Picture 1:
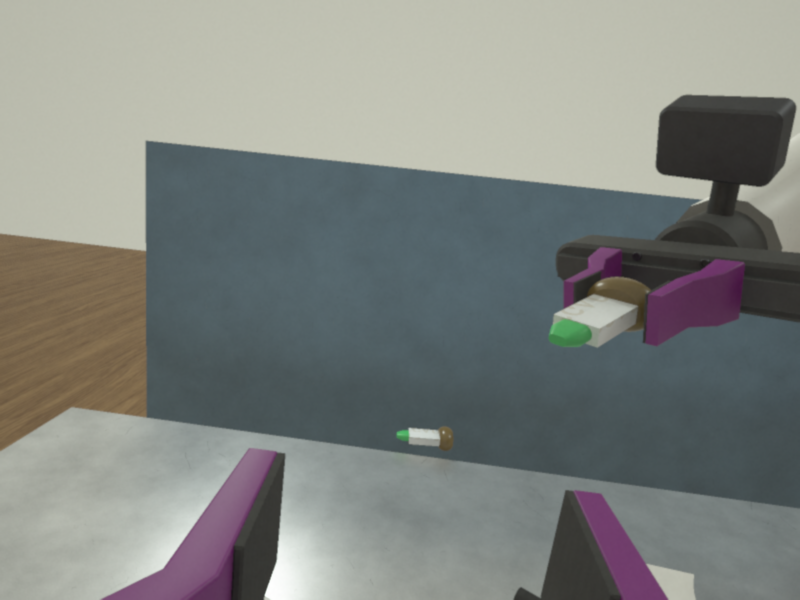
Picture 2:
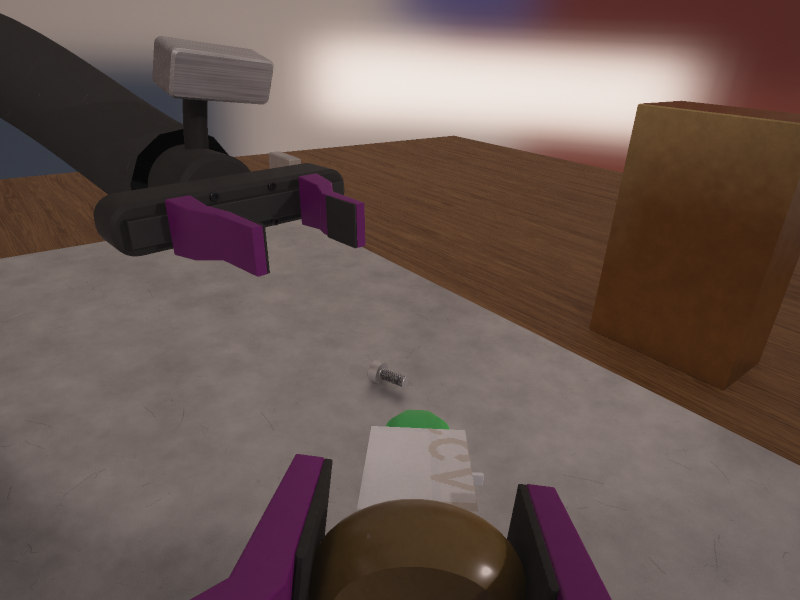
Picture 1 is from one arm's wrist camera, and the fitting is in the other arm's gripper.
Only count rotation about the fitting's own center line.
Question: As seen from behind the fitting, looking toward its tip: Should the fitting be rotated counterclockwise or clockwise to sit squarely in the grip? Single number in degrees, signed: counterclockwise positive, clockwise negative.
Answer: -5.3

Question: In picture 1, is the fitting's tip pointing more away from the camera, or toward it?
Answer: toward

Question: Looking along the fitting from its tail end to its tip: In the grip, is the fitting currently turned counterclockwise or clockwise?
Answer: counterclockwise
